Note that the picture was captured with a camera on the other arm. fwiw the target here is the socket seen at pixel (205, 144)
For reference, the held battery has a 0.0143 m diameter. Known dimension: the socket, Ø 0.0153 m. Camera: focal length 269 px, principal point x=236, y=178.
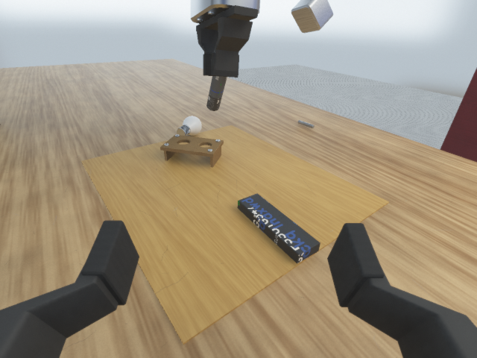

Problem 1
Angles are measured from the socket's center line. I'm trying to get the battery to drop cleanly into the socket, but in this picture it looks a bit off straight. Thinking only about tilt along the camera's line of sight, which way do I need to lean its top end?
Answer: Away from the camera
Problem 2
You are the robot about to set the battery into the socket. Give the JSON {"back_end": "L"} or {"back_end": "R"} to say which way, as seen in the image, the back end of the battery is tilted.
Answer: {"back_end": "R"}
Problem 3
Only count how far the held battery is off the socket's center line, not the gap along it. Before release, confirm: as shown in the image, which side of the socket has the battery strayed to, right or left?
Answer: Right
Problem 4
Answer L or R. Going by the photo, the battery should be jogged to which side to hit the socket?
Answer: L
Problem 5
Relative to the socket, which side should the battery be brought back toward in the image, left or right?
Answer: Left
